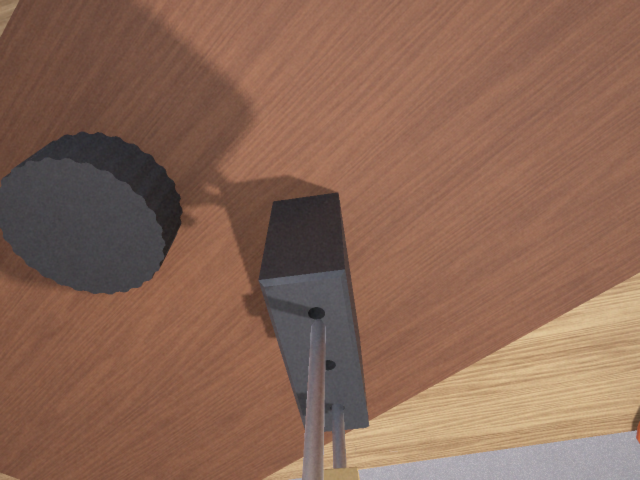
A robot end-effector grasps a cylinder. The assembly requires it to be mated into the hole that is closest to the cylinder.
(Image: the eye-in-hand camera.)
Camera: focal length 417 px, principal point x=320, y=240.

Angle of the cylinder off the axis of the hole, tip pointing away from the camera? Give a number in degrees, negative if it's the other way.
1

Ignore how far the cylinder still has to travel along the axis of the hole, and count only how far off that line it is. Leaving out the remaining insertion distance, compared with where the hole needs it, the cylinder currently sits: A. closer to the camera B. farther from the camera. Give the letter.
B

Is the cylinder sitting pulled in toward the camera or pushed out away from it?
Pushed out away from the camera, 1 mm.

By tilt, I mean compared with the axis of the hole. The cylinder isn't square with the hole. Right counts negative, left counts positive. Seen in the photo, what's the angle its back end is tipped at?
2°

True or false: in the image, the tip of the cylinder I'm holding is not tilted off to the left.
True
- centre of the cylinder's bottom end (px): x=318, y=321
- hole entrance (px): x=316, y=313
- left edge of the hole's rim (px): x=308, y=313
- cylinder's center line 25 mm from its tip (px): x=316, y=382
